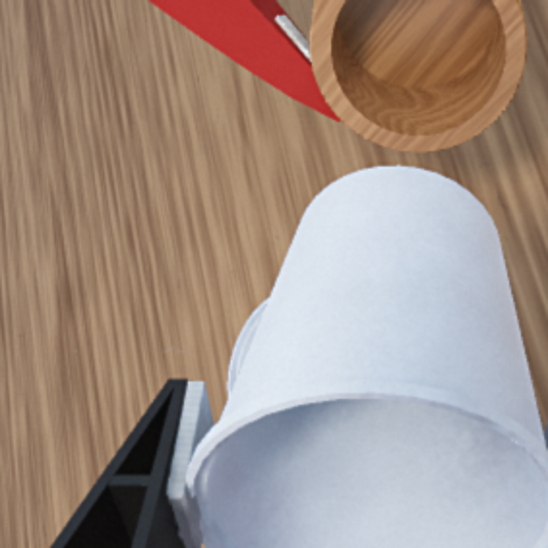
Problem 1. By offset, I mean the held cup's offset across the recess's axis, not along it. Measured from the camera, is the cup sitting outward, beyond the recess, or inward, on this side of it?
Outward
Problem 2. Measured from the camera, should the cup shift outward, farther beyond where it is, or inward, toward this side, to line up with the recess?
Inward
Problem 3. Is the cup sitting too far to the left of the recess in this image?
Yes
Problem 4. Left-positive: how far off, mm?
5 mm
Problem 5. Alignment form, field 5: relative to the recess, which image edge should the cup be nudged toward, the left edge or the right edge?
Right edge
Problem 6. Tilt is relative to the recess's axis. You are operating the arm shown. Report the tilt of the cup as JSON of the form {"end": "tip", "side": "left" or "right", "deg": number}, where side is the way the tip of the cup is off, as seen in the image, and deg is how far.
{"end": "tip", "side": "right", "deg": 3}
